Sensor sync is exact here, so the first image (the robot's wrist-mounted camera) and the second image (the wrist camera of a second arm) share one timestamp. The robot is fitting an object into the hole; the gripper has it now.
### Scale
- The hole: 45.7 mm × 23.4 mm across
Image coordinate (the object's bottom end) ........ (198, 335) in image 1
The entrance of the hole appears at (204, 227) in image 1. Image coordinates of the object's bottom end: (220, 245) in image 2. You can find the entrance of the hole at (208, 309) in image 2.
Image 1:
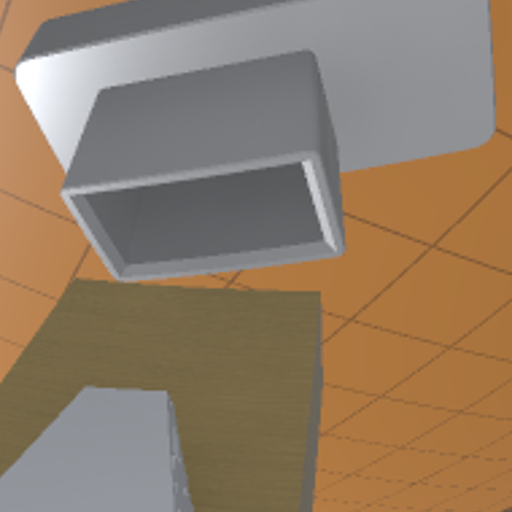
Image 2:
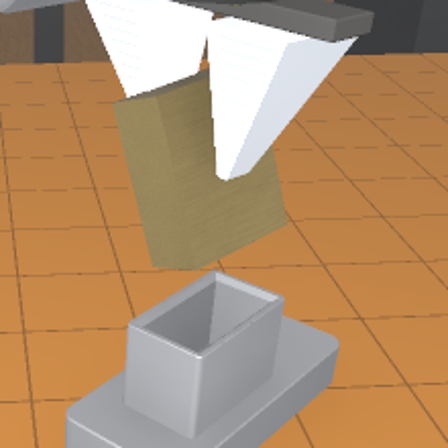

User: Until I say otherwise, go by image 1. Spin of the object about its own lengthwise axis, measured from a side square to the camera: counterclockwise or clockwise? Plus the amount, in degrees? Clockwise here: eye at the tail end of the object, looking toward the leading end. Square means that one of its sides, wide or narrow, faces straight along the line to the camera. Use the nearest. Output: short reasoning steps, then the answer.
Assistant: Across its leading end, its midline runs from (85, 325) to (322, 340)
Square to the camera, that would run from (85, 291) to (314, 373)
So it's rolled about 21° counterclockwise
=> Counterclockwise, 21 deg

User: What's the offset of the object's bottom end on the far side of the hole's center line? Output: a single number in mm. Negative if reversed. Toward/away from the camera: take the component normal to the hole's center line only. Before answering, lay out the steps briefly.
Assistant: Image 1: leading end at (198, 335), hole at (204, 227)
Image 2: leading end at (220, 245), hole at (208, 309)
Let g be the gap along the axis, d the offset away from image 1's camera, and s the offset to the right in image 1
s ≈ 1.5 mm
In image 1 it looks 19.8 mm out along the axis: 0.75 g + 0.66 d = 19.8
In image 2 it looks 22.0 mm out along the axis: 0.86 g - 0.41 d + 0.3 s = 22.0
Solving: g = 25.5 mm, d = 1.0 mm
=> +1.0

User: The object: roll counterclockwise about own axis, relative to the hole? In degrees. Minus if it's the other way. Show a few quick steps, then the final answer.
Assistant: Across its leading end, its midline runs from (85, 325) to (322, 340)
Matched to the hole, that would run from (91, 340) to (319, 324)
So it's rolled about 10° clockwise
=> -10

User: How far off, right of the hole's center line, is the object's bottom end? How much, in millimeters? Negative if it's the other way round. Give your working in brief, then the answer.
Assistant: Leading end at (198, 335), hole at (204, 227)
Gap along the axis ≈ 25.5 mm
Pushed straight in, it lands at (211, 230)
Its miss has a component of 7.1 px right
Scale that way ≈ 4.9 px/mm
Offset = 7.1 / 4.9 = 1.4 mm
=> +1.4

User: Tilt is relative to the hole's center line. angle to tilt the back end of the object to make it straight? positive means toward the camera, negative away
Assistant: -19°
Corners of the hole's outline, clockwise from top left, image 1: (81, 201), (302, 169), (325, 247), (125, 271)
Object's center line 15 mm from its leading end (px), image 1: (179, 390)
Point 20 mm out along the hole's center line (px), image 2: (213, 259)
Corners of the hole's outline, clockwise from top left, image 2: (141, 322), (216, 275), (271, 297), (198, 348)
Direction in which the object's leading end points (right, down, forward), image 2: [0.27, 0.92, 0.29]
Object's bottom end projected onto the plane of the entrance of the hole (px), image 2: (213, 310)
